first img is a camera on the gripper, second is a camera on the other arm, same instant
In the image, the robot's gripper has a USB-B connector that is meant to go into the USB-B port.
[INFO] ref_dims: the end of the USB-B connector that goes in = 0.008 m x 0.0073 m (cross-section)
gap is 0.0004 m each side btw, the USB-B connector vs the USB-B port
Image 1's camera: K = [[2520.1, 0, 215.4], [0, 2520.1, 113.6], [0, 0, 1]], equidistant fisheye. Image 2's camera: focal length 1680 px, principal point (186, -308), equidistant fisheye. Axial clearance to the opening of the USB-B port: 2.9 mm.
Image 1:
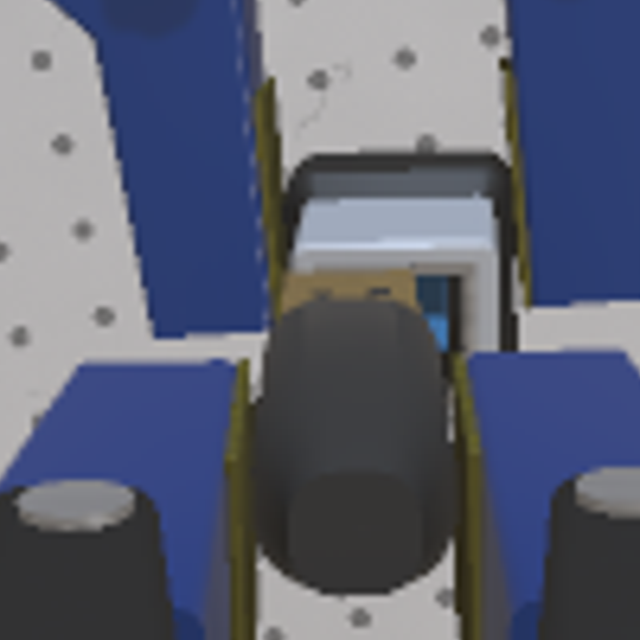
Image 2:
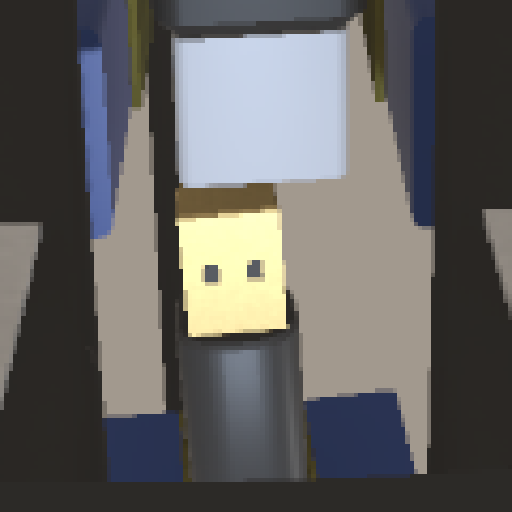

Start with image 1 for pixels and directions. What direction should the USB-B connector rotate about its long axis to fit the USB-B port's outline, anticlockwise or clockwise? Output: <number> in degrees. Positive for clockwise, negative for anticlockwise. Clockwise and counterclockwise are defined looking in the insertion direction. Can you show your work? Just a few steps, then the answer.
Across its tip, its midline runs from (286, 328) to (414, 325)
Matched to the USB-B port, that would run from (286, 328) to (414, 324)
So it's rolled about 0°
=> 0

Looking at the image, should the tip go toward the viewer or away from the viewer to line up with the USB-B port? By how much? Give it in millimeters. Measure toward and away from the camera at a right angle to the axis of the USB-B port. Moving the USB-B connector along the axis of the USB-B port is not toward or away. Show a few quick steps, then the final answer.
Image 1: tip at (350, 327), USB-B port at (396, 337)
Image 2: tip at (225, 189), USB-B port at (258, 146)
Let g be the gap along the axis, d the offset away from image 1's camera, and s the offset to the right in image 1
s ≈ -3.0 mm
In image 1 it looks -0.4 mm out along the axis: 0.27 g + 0.96 d + 0.03 s = -0.4
In image 2 it looks 3.4 mm out along the axis: 0.87 g - 0.49 d - 0.09 s = 3.4
Solving: g = 2.9 mm, d = -1.2 mm
=> 1.2 mm away

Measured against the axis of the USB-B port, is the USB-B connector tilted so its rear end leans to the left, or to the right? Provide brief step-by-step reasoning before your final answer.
Tip at (350, 327)
30 mm back along its center line: (354, 478)
If it were straight, that would be at (328, 481)
The difference has a component of 25.0 px to the right
At about 19.54 px/mm, that's 25.0 / 19.54 = 1.3 mm
Its rear end leans asin(1.3 / 30) = 2° that way, so its tip points to the left
=> Right

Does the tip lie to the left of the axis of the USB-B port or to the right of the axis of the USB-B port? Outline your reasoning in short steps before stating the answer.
Tip at (350, 327), USB-B port at (396, 337)
Gap along the axis ≈ 2.9 mm
Pushed straight in, it lands at (352, 314)
Its miss has a component of 46.6 px to the left
Scale that way ≈ 15.66 px/mm
Offset = 46.6 / 15.66 = 3.0 mm
=> Left
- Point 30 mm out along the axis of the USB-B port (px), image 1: (385, 490)
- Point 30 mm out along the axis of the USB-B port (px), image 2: (263, 432)
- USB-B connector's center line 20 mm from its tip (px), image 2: (241, 383)
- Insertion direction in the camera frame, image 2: [-0.04, -0.97, -0.25]
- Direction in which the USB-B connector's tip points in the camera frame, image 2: [-0.08, -0.97, -0.24]
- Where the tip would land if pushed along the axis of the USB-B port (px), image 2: (224, 158)

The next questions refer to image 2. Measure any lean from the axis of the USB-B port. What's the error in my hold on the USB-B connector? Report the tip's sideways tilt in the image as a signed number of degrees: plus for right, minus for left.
-3°
